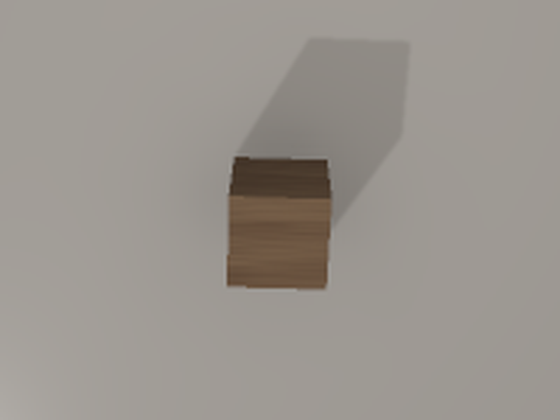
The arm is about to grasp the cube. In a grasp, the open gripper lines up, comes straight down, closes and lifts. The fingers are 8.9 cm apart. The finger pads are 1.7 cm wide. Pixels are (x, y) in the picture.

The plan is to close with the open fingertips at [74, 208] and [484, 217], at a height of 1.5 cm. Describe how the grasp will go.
It's held firmly, and lifts cleanly.
